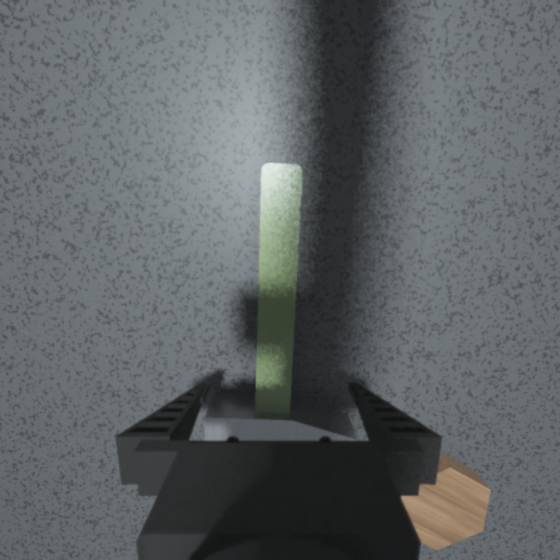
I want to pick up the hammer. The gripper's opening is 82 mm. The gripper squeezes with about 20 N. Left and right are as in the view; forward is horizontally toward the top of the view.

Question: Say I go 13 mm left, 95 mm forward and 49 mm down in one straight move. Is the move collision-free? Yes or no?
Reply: No
